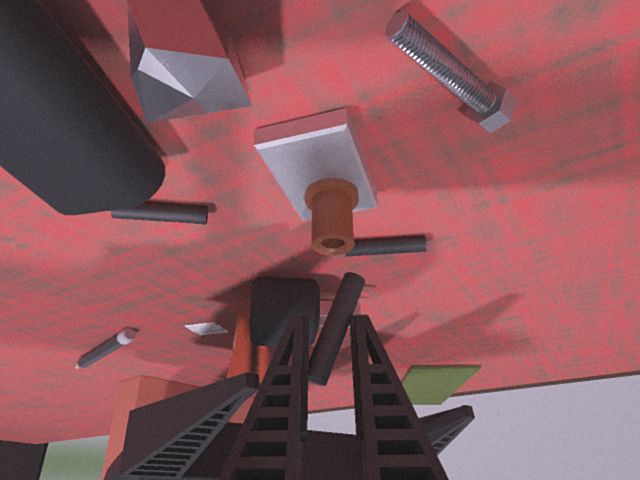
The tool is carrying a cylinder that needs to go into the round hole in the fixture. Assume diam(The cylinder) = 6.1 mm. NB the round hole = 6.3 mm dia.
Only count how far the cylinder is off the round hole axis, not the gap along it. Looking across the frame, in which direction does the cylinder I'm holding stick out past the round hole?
To the right.
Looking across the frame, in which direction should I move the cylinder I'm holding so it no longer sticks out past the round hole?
To the left.
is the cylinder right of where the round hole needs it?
yes
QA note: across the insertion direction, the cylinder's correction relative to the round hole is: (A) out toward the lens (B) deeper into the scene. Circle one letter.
A
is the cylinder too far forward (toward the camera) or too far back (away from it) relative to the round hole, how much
too far back, 2.7 mm
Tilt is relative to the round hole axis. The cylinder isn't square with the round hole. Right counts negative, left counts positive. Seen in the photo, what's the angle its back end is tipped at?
21.5°
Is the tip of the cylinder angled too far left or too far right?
Too far right
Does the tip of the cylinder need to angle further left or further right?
Further left
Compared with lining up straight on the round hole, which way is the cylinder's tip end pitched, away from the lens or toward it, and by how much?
Away from the lens, 3.8°
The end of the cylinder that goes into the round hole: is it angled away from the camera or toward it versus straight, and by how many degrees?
Away from the camera, 3.8°
